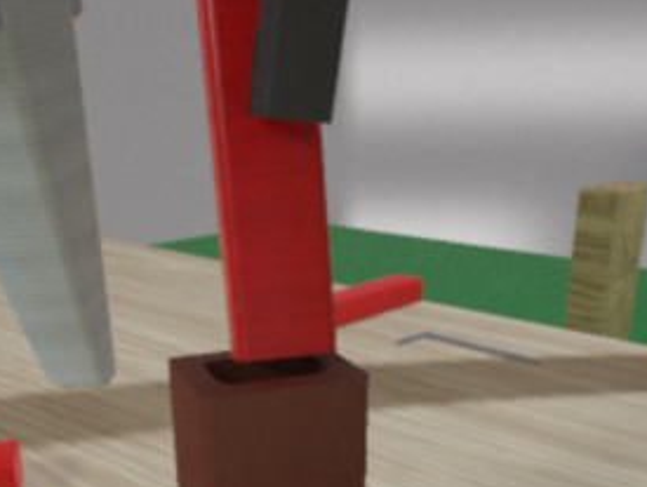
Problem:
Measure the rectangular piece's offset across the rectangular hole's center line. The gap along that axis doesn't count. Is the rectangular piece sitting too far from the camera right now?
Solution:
Yes
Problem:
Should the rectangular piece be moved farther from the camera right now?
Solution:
No
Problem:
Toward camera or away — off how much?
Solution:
3.6 mm away from the camera.
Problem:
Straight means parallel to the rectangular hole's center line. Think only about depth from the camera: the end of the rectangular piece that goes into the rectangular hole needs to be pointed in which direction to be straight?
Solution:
Away from the camera
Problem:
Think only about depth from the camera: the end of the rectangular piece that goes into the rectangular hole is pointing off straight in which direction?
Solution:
Toward the camera
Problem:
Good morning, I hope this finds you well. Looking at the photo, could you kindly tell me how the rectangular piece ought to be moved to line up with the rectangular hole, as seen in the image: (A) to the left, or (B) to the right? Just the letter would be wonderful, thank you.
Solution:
A
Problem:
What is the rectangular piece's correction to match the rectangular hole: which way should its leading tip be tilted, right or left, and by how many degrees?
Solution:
Left, 3.7 degrees
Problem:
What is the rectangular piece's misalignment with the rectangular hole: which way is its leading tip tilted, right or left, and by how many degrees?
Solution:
Right, 3.7 degrees
